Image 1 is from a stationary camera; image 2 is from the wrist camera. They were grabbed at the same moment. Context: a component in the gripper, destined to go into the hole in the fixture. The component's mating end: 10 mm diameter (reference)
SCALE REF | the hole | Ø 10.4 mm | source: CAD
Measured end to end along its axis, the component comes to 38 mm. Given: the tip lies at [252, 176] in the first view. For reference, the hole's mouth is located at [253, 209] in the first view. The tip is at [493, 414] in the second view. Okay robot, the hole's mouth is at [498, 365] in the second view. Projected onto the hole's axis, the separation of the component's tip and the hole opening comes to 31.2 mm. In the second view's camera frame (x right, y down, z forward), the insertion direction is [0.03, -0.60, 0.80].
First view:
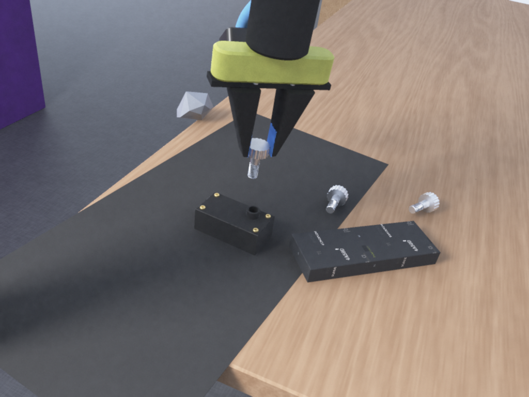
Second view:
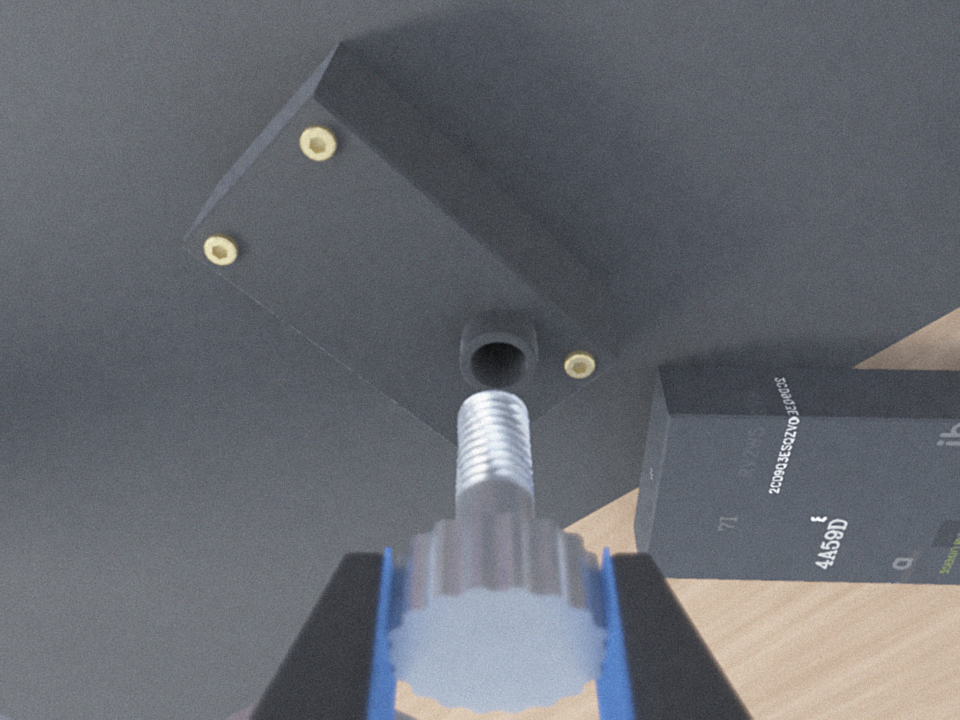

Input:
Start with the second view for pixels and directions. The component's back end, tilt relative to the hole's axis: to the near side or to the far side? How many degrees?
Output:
2 degrees to the far side
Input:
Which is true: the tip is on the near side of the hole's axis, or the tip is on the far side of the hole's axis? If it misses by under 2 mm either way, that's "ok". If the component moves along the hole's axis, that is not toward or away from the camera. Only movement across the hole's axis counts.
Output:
Near side
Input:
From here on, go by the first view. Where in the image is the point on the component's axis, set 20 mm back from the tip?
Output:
[255, 159]
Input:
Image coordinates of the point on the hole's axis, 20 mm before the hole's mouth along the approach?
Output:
[255, 193]
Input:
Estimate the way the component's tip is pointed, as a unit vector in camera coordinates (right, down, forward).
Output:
[-0.17, 0.79, 0.59]
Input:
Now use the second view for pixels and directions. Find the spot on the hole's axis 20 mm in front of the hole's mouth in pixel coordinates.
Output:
[496, 440]
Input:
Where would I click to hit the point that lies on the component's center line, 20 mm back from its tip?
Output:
[495, 526]
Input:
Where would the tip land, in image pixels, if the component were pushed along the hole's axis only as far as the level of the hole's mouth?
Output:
[496, 294]
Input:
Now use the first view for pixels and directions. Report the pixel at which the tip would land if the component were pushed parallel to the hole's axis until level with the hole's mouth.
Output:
[249, 200]
